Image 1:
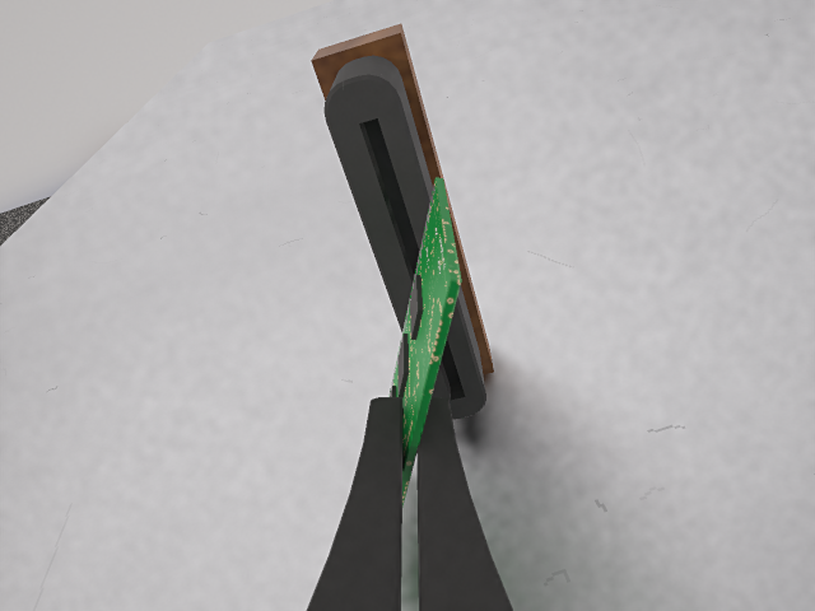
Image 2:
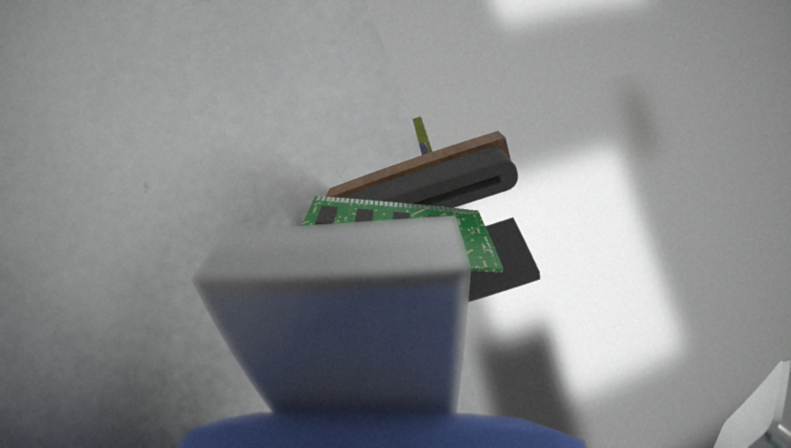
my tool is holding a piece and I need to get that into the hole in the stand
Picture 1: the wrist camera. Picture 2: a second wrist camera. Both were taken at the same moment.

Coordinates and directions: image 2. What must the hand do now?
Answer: Roll the piece 26° counterclockwise, as seen from its rear end. Shift the piece 9.9 mm right and 2.6 mm farther from the camera. Then push it straight in.
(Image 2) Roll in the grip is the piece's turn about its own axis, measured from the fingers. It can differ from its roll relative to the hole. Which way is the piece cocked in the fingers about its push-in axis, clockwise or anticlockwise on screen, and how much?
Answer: clockwise, 10°
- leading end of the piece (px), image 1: (407, 324)
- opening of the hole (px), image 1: (419, 278)
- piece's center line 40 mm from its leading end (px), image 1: (410, 457)
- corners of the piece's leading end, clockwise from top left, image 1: (434, 183), (442, 184), (387, 434), (380, 433)
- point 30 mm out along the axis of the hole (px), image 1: (421, 362)
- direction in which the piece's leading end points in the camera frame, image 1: [-0.02, -0.52, 0.85]
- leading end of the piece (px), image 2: (397, 204)
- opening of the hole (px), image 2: (421, 204)
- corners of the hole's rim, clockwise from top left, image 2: (343, 226), (499, 175), (501, 182), (347, 232)
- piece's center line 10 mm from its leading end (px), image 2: (397, 215)
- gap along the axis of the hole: 3.4 mm
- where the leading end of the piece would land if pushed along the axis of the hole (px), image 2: (397, 200)
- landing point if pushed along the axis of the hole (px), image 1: (407, 316)
